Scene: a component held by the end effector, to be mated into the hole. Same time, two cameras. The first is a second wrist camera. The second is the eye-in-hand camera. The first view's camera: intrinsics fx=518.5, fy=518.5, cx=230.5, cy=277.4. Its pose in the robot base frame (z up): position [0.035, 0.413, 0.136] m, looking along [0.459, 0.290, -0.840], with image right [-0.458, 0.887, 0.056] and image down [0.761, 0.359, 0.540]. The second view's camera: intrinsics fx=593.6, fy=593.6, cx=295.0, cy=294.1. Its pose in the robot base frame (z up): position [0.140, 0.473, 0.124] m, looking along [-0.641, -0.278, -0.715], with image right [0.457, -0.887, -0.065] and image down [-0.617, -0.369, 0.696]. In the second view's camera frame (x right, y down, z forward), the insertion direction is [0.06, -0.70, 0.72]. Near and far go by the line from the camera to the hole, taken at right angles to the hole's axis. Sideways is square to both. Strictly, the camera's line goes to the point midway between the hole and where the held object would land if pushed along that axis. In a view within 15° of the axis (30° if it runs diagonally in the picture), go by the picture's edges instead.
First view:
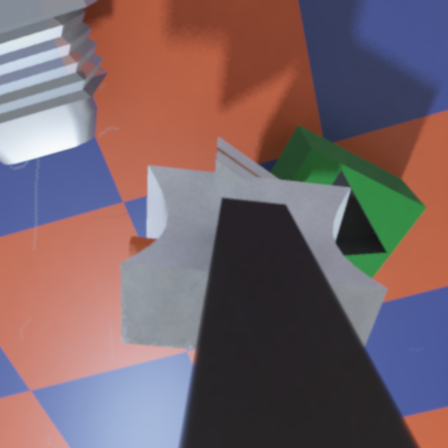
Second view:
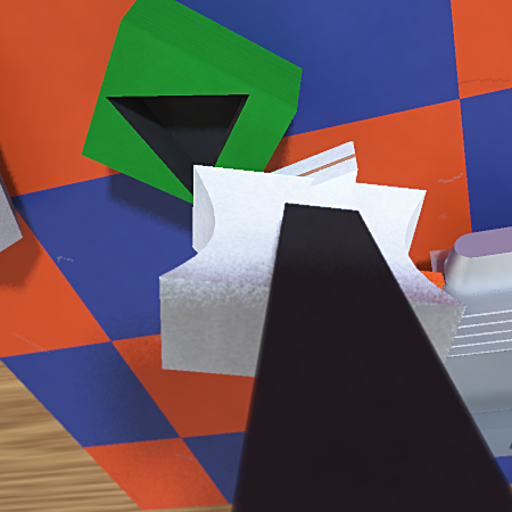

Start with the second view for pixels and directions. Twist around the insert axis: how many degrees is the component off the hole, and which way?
21°, counterclockwise

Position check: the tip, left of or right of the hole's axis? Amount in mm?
26 mm right

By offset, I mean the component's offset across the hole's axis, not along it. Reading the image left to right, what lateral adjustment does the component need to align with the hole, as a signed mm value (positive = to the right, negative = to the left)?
-26 mm

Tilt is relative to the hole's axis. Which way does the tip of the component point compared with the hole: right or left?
Left

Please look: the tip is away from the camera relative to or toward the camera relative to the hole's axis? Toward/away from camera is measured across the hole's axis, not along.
away

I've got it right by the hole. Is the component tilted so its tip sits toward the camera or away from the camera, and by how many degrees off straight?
Tip away from the camera, 6°

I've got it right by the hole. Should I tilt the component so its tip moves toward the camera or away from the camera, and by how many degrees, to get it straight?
Tip toward the camera, 6°
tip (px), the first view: [244, 190]
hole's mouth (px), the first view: [337, 229]
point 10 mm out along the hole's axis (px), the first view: [346, 248]
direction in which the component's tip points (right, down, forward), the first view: [0.00, -0.62, 0.78]
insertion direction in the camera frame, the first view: [-0.06, -0.54, 0.84]
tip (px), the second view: [304, 194]
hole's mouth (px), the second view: [184, 134]
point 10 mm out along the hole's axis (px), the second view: [173, 161]
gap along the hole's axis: 2 mm
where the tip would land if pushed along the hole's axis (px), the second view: [305, 189]
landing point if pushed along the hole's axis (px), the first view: [243, 187]
